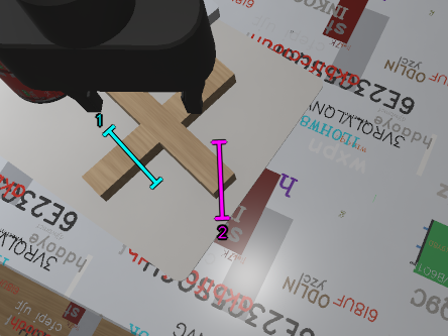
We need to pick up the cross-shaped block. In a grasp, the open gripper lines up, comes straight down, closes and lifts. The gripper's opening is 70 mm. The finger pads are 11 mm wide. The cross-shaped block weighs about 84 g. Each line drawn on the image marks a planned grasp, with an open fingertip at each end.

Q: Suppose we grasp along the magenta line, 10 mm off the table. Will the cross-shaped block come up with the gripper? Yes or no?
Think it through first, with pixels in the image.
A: Open fingertips: [219, 142] and [222, 218]
Way in: clear.
The fingers overlap it by 8 mm from their tips.
They meet a corner or a slope.
That's too steep for friction to hold.
Answer: No
